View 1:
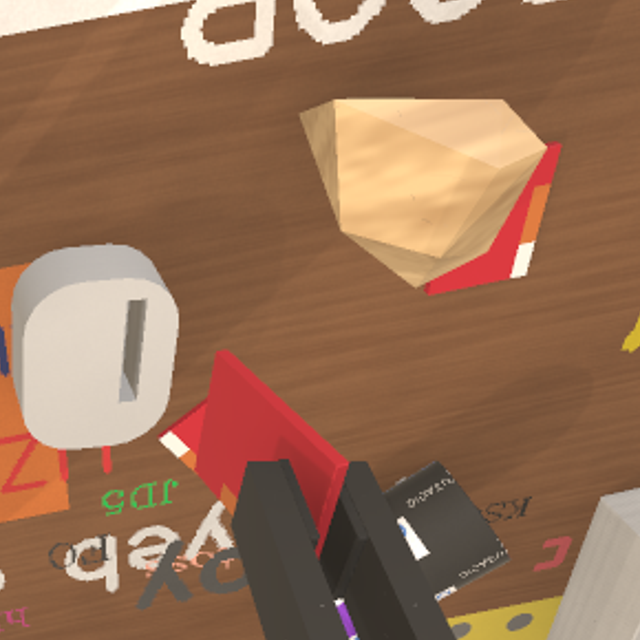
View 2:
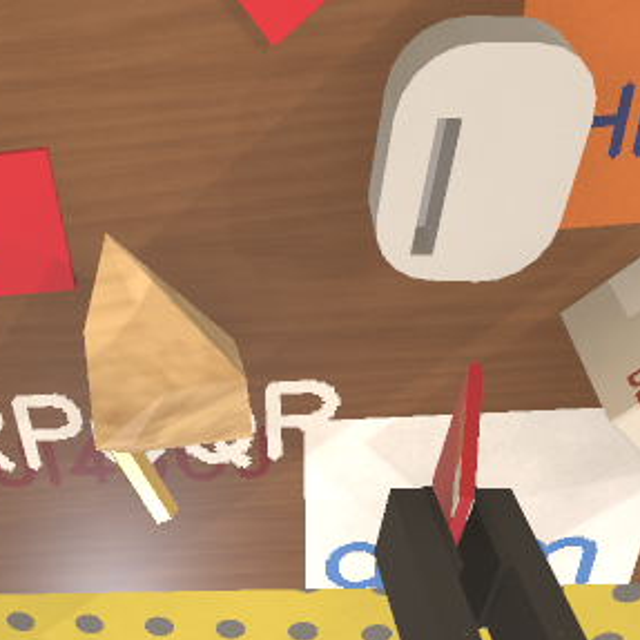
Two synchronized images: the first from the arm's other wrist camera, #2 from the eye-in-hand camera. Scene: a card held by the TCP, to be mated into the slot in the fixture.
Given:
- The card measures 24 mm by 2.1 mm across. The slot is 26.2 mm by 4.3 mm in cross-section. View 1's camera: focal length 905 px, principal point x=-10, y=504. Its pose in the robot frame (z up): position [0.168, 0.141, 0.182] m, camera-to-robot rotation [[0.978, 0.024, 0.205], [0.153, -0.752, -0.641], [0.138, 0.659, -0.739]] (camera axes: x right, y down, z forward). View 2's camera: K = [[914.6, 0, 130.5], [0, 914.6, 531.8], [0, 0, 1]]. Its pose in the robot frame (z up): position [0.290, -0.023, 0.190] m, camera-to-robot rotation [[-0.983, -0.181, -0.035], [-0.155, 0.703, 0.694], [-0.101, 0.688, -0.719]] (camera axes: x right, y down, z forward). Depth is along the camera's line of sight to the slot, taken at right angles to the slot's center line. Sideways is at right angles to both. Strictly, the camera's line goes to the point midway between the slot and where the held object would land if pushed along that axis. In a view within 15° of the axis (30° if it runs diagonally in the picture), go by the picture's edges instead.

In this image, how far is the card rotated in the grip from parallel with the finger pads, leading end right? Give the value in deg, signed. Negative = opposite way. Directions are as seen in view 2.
18

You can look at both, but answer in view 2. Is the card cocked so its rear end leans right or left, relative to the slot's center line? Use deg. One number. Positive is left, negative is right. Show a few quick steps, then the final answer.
Leading end at x=456, y=423
20 mm back along its center line: x=449, y=504
If it were straight, that would be at x=477, y=504
The difference has a component of 26.8 px left
At about 7.11 px/mm, that's 26.8 / 7.11 = 3.8 mm
Its rear end leans asin(3.8 / 20) = 11° that way, so its leading end points right
Final answer: 11

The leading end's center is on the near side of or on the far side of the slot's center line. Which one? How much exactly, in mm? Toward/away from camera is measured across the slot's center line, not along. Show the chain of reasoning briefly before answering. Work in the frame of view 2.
View 2: leading end at x=456, y=423, slot at x=434, y=190
View 1: leading end at x=209, y=412, slot at x=132, y=353
Let g be the gap along the axis, d the offset away from view 2's camera, and s the offset to the right in view 2
s ≈ -7.1 mm
In view 2 it looks 35.9 mm out along the axis: 0.43 g + 0.9 d + 0.04 s = 35.9
In view 1 it looks 14.7 mm out along the axis: 0.59 g - 0.81 d - 0.01 s = 14.7
Solving: g = 48.3 mm, d = 17.1 mm
Final answer: Far side, 17.1 mm

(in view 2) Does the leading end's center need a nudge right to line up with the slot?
Yes
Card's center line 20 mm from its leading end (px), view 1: x=275, y=482
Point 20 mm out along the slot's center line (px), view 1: x=157, y=405
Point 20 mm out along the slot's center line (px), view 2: x=450, y=239
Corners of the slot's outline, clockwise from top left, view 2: x=437, y=118, x=462, y=118, x=432, y=255, x=410, y=255
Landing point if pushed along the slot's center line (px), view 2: x=420, y=280
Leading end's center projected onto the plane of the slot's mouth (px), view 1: x=135, y=276

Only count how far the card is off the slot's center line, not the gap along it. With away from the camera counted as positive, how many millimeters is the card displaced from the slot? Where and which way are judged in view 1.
-16.8 mm
